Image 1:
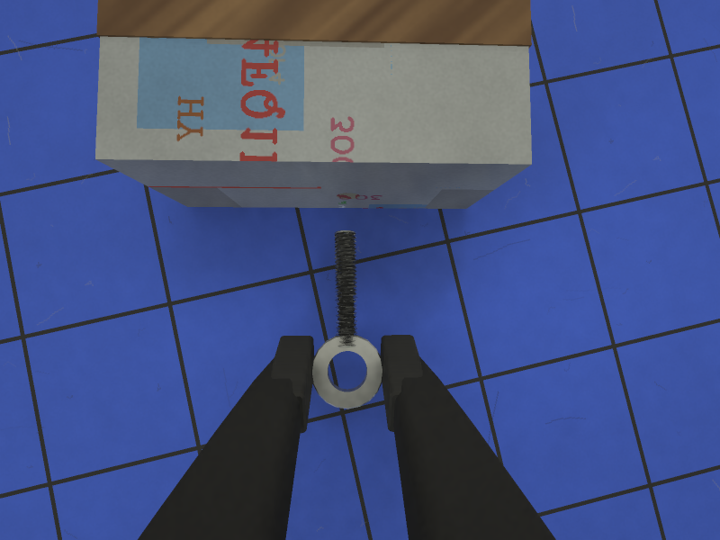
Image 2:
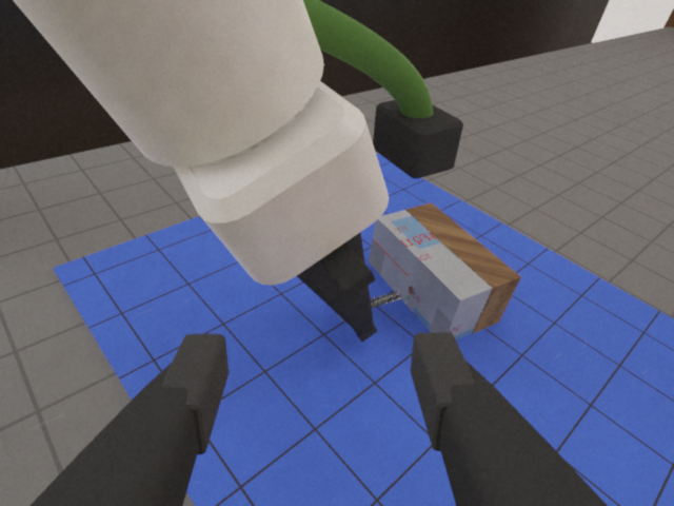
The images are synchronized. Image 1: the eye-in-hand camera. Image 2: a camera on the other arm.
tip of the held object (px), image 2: (398, 295)
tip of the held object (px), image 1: (345, 232)
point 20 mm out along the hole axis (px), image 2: (385, 299)
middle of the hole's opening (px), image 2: (411, 290)
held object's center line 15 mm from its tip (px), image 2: (379, 301)
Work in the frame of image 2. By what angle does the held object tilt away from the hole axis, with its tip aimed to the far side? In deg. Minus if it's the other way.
+3.9
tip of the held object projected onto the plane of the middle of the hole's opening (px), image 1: (345, 197)
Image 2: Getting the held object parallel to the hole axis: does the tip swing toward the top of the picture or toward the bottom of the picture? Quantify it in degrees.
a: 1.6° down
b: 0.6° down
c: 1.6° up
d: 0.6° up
c
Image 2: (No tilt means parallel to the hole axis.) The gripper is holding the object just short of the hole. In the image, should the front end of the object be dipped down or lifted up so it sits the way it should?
up
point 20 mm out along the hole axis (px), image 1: (348, 271)
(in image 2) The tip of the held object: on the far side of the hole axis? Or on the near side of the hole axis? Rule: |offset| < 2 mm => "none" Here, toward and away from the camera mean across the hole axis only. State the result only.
none
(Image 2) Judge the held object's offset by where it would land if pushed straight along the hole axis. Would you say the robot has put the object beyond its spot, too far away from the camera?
Yes
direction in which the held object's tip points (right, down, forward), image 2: [0.85, -0.20, 0.49]
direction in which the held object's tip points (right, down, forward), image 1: [-0.02, -0.99, 0.12]
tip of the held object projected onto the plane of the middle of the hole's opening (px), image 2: (410, 290)
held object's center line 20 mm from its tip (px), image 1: (346, 307)
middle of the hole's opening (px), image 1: (348, 196)
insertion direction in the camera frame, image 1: [0.00, -1.00, 0.05]
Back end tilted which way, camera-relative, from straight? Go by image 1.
Toward the camera.
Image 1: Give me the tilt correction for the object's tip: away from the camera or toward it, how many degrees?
Toward the camera, 4.1°
